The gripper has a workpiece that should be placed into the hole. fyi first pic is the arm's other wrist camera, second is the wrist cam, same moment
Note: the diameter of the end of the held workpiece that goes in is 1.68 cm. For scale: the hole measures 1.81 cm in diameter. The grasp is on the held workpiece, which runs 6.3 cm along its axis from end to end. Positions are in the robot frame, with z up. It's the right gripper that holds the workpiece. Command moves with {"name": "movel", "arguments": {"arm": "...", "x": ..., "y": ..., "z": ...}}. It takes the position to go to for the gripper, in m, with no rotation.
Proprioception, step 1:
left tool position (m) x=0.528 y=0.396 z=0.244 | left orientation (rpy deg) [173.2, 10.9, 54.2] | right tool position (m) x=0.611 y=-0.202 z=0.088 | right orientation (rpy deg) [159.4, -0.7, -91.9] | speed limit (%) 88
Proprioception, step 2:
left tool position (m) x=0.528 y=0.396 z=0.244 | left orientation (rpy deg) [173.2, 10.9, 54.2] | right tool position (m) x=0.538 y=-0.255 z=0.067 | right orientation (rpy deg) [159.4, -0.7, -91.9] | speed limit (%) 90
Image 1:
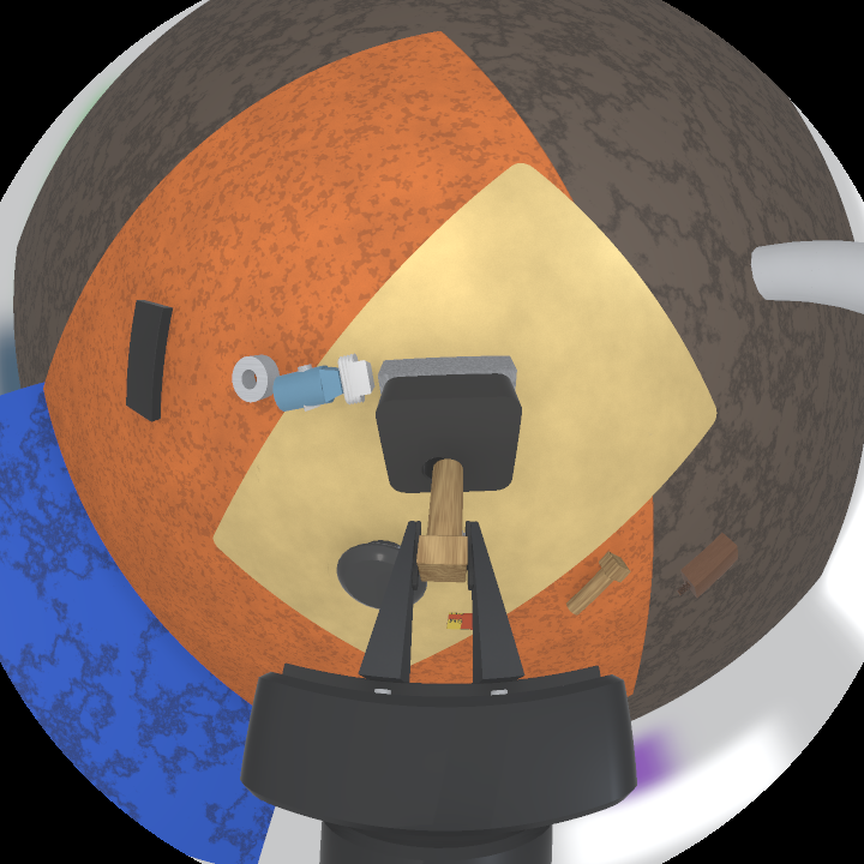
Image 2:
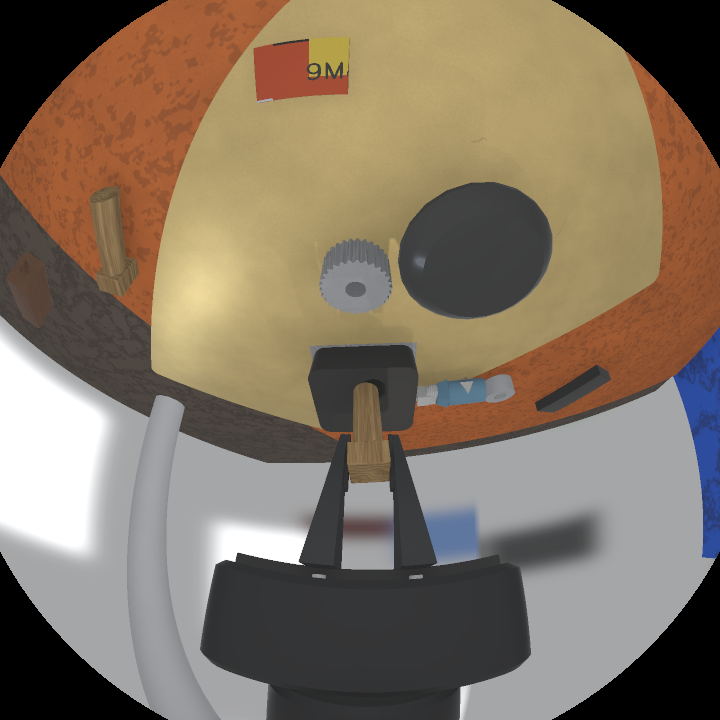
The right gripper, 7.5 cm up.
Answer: {"name": "movel", "arguments": {"arm": "right", "x": 0.538, "y": -0.255, "z": 0.142}}
